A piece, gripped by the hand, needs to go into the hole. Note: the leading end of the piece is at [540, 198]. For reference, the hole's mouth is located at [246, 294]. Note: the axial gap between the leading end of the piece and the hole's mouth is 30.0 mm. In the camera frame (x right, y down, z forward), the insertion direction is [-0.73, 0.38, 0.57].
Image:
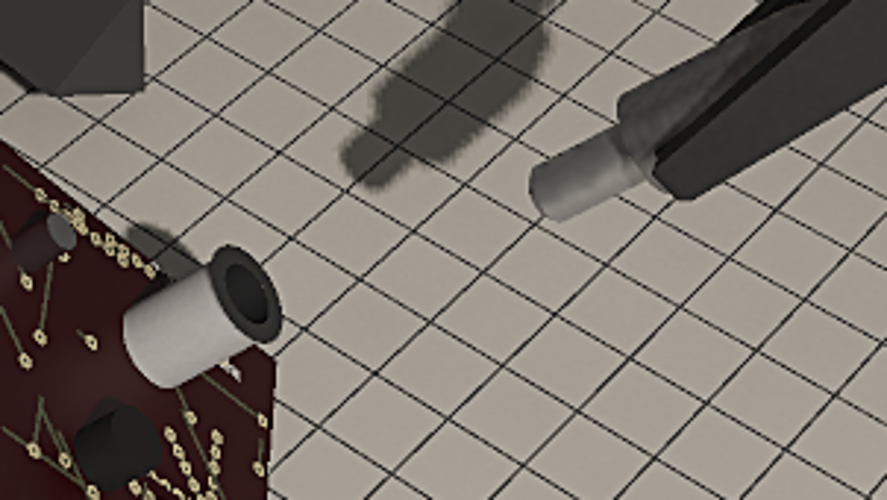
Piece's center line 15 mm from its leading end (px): [688, 122]
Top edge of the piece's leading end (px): [530, 178]
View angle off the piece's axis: 66°
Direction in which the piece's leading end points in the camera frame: [-0.74, 0.36, 0.57]
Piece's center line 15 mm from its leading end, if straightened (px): [686, 119]
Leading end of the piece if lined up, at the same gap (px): [504, 149]
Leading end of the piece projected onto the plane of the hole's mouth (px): [282, 338]
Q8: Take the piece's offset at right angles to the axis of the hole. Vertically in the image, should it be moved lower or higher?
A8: Higher
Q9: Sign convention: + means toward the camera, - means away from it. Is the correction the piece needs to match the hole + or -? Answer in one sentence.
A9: The correction is +.
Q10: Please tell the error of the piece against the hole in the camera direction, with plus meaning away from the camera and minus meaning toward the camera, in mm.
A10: +2 mm
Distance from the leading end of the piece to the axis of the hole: 6 mm
